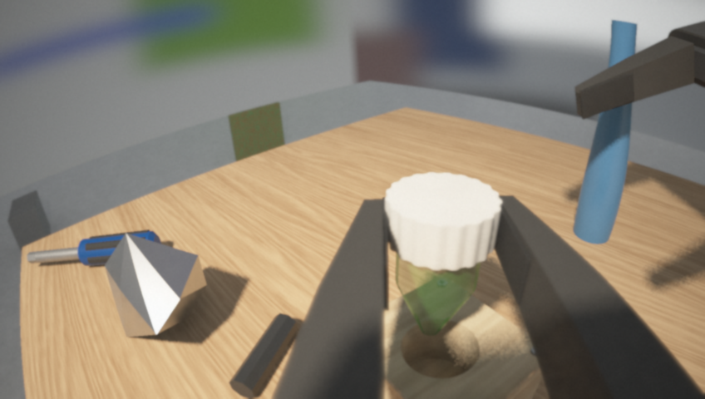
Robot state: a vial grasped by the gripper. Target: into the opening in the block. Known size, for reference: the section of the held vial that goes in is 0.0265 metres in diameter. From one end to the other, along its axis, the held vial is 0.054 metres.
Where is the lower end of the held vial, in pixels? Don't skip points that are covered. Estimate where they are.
(430, 329)

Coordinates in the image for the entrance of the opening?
(440, 347)

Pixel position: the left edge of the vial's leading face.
(421, 328)

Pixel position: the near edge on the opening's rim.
(436, 378)

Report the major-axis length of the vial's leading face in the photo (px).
18

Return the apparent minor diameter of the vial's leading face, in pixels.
13

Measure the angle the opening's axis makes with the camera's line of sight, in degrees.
41.3

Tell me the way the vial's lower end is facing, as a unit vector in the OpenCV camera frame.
[0.04, 0.89, 0.46]

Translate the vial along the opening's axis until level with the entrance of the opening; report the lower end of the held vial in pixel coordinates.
(429, 334)

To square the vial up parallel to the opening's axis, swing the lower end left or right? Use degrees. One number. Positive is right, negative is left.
+1.2

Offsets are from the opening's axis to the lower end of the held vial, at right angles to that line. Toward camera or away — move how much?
6 mm toward the camera.

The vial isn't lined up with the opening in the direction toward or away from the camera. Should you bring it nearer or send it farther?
Nearer
